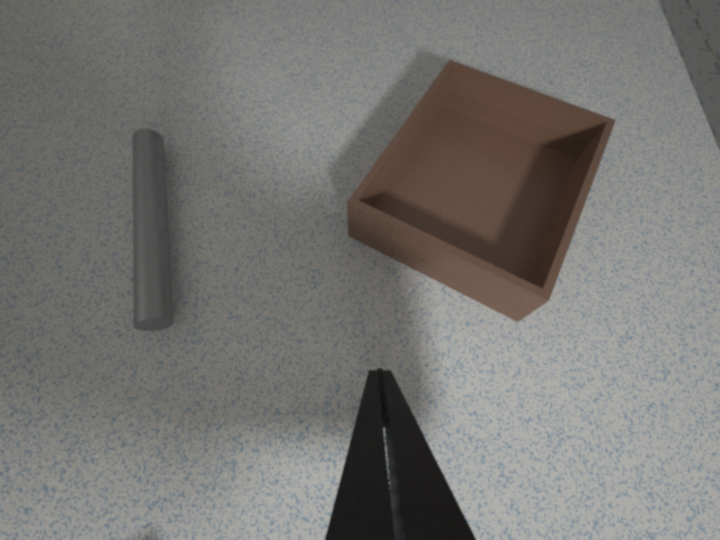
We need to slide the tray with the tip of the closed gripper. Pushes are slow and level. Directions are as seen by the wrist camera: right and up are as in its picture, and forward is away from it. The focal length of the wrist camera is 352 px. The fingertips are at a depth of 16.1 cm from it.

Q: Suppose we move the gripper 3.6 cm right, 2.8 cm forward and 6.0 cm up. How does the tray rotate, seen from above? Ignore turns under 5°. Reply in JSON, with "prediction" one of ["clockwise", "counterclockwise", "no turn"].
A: {"prediction": "no turn"}

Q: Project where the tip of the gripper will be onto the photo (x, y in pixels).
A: [443, 251]

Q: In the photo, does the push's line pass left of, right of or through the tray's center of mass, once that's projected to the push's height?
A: Through it

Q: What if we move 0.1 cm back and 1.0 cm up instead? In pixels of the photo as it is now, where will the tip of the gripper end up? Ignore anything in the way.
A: [379, 356]
